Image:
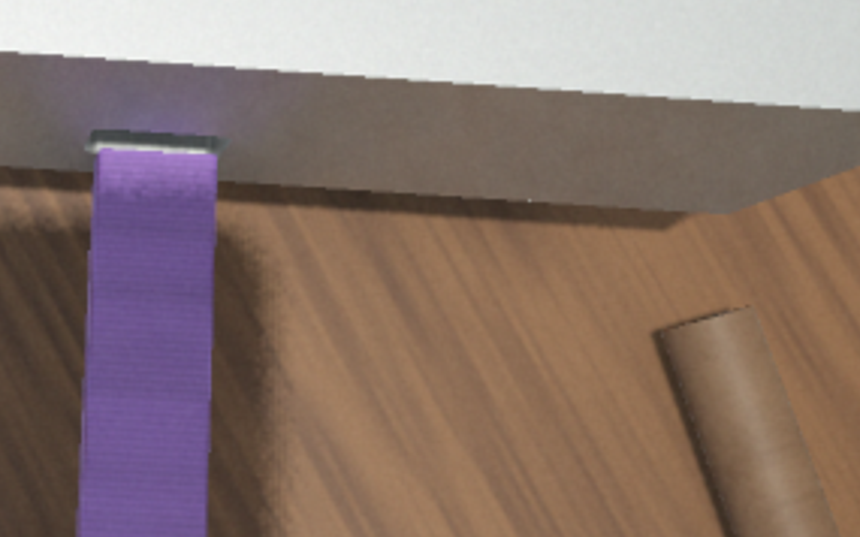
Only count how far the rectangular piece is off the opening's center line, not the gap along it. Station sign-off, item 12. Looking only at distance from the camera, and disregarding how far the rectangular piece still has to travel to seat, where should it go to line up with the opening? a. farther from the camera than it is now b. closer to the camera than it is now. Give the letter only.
b

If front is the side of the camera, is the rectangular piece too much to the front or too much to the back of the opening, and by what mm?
Too much to the back, 4.9 mm.

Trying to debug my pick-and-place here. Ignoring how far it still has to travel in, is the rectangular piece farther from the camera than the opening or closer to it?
Farther
